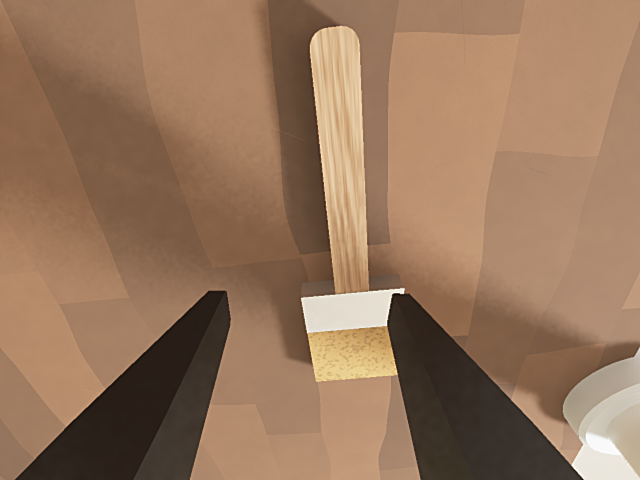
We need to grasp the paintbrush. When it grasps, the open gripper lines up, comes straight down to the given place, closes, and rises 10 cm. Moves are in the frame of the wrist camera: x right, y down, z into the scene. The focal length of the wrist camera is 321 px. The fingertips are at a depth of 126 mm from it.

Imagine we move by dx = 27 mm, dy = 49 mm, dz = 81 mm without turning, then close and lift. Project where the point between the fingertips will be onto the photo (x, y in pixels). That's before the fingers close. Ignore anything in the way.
[356, 356]

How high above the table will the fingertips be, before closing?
5 mm

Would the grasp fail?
No

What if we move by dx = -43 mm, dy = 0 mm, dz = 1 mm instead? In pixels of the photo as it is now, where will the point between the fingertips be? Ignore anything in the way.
[201, 306]

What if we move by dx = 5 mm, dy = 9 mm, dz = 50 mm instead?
[321, 304]

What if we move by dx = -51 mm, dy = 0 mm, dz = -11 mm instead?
[166, 313]

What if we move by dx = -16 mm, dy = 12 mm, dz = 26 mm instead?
[277, 321]
